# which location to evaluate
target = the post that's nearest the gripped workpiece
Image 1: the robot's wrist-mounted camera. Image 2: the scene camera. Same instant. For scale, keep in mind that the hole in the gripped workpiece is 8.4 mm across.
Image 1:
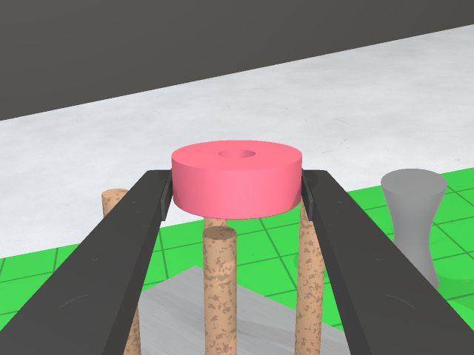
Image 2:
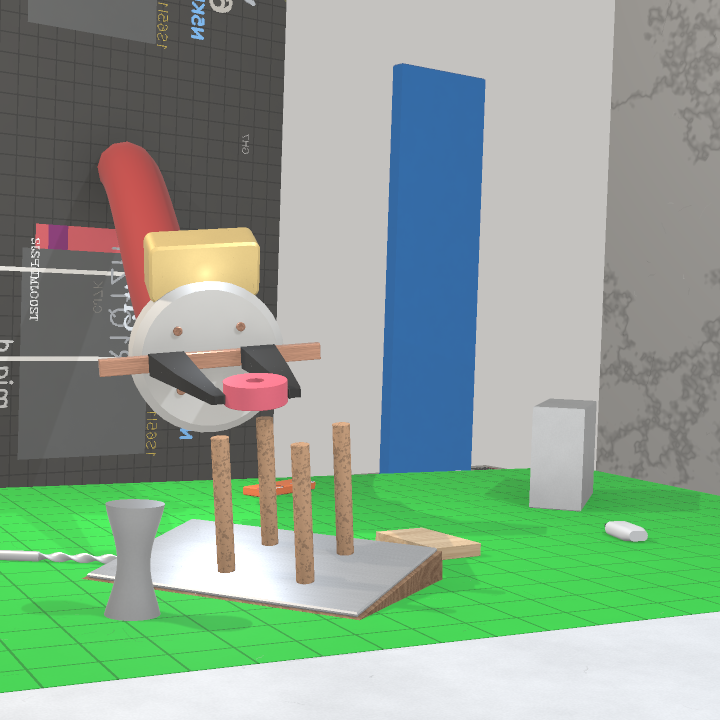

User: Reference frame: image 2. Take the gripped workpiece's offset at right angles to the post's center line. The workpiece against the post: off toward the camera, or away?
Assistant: toward the camera
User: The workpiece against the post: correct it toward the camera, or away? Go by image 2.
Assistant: away
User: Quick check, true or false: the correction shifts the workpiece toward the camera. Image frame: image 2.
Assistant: False
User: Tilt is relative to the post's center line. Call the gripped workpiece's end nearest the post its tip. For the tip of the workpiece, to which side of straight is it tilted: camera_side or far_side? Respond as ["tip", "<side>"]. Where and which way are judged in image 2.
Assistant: ["tip", "far_side"]
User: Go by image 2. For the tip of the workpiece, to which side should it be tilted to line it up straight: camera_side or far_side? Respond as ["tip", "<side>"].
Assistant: ["tip", "camera_side"]
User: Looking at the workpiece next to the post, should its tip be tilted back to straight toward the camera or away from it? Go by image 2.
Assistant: Its tip should be tilted back toward the camera.
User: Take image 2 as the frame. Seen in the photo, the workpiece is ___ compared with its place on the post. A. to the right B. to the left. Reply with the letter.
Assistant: B
